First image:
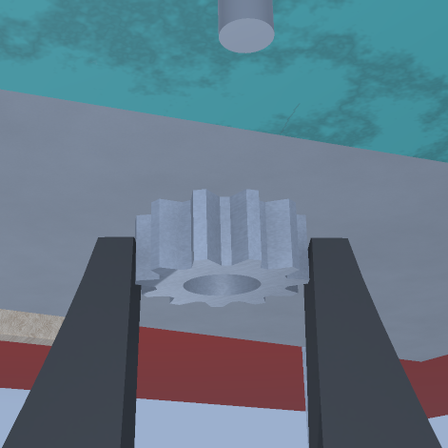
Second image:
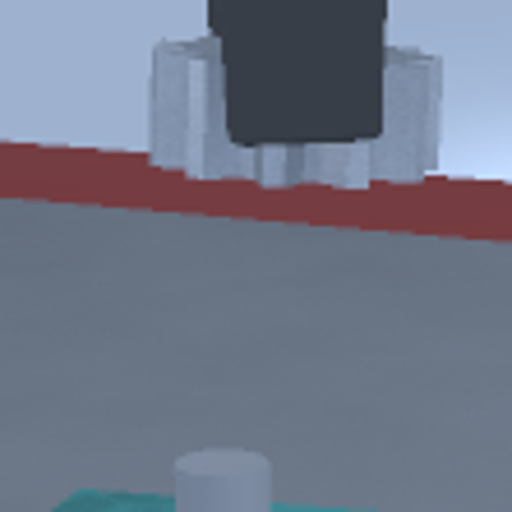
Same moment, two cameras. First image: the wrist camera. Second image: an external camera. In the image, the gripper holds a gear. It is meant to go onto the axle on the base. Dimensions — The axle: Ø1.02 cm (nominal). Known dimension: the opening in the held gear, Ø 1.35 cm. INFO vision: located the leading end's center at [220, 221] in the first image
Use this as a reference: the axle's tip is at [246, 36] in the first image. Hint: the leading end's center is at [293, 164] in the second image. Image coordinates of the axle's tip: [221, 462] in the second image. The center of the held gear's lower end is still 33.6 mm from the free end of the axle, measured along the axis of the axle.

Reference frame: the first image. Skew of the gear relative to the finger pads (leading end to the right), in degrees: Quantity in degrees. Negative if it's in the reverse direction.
-2

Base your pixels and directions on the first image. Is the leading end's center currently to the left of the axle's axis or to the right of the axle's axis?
left

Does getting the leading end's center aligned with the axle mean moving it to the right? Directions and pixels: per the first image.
yes

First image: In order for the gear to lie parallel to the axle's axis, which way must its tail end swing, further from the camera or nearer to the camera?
nearer

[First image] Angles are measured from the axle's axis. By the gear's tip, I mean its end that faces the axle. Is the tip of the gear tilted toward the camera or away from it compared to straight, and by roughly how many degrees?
Toward the camera, 2°

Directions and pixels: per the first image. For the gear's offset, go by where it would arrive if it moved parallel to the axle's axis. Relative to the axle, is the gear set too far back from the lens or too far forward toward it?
Too far back from the lens, 7 mm.

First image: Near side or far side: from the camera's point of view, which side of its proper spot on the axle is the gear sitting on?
Far side
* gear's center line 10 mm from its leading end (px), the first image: [221, 276]
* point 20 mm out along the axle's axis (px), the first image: [250, 132]
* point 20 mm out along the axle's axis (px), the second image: [219, 282]
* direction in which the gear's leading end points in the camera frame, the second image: [-0.06, 0.98, 0.20]
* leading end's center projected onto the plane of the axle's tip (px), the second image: [294, 475]
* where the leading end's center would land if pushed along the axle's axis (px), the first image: [216, 61]
